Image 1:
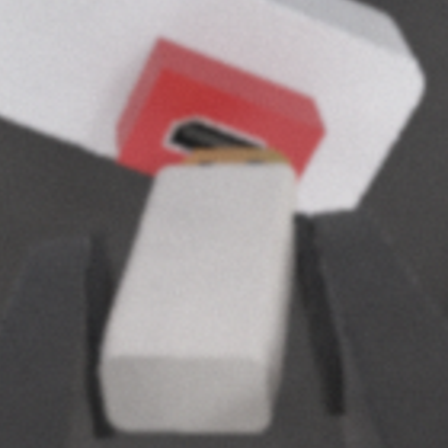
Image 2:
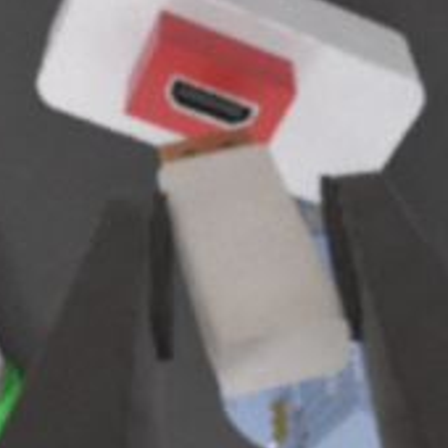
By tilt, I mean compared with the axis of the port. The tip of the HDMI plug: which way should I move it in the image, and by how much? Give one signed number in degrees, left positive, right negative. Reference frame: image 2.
-11.7°
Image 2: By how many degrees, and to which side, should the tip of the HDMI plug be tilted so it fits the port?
11.7° to the right
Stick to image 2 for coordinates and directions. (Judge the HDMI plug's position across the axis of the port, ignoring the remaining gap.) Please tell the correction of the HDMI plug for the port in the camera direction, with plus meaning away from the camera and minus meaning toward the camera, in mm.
-2.1 mm
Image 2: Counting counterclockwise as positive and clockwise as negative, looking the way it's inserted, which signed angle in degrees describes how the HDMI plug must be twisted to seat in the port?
-30.6°
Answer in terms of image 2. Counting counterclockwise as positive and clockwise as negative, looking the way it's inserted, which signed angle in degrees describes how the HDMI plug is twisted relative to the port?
30.6°
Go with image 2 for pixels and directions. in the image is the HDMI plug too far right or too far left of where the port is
too far left
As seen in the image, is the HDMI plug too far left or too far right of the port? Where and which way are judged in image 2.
Too far left
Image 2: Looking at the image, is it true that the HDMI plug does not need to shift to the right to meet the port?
No
